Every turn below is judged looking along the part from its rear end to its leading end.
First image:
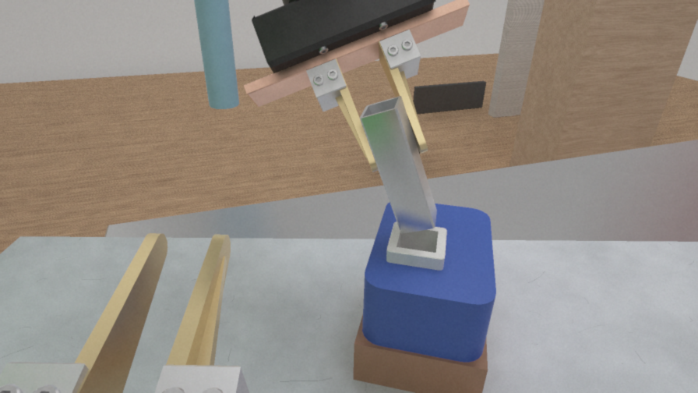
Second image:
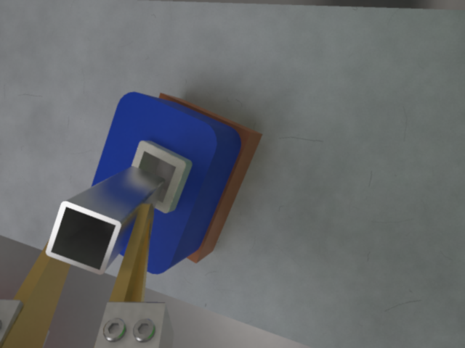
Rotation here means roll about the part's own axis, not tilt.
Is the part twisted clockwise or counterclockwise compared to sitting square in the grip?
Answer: clockwise
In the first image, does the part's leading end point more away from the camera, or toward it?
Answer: away
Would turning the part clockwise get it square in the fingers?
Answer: no
